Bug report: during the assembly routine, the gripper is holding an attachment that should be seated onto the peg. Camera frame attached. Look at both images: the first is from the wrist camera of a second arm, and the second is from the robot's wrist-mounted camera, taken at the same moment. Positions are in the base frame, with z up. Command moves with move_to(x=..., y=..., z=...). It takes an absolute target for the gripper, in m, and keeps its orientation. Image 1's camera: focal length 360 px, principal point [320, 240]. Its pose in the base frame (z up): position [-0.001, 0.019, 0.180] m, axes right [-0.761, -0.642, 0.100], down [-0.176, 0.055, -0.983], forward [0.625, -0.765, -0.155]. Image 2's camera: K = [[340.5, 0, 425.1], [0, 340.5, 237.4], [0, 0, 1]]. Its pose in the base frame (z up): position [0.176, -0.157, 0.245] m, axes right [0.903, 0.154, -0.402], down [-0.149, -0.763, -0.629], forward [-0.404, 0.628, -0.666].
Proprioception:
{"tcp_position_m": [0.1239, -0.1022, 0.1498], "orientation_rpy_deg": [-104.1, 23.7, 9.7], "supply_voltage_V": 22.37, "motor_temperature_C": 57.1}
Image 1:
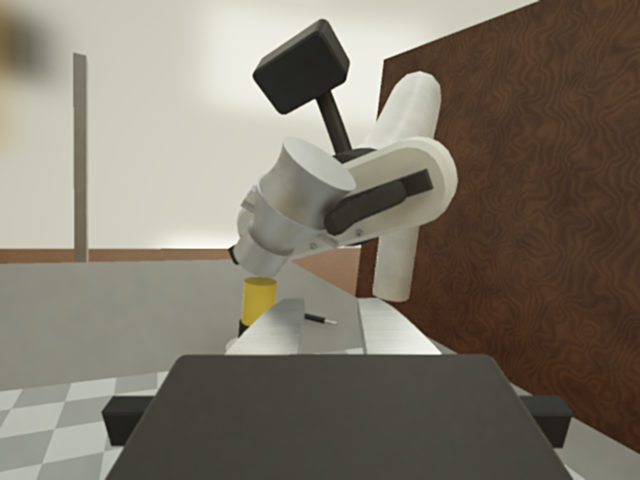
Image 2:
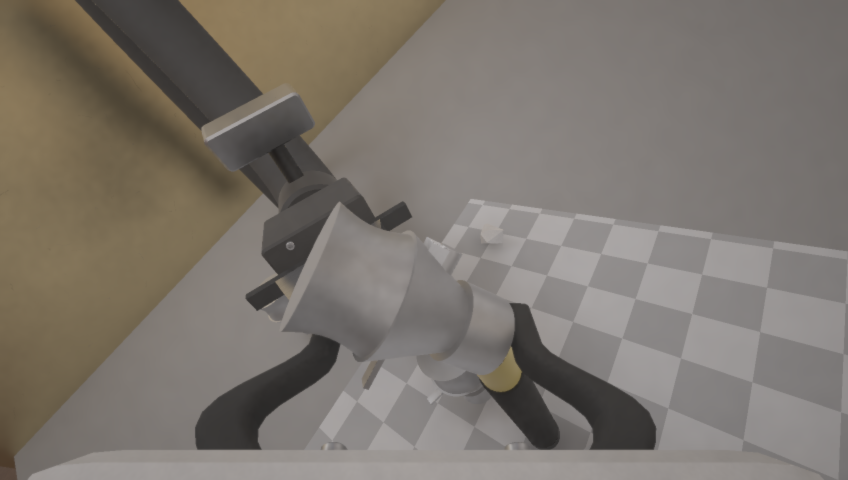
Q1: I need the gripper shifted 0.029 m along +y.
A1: move_to(x=0.1239, y=-0.0732, z=0.1498)

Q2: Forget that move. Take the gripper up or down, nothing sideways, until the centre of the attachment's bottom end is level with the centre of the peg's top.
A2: move_to(x=0.1239, y=-0.1022, z=0.1385)
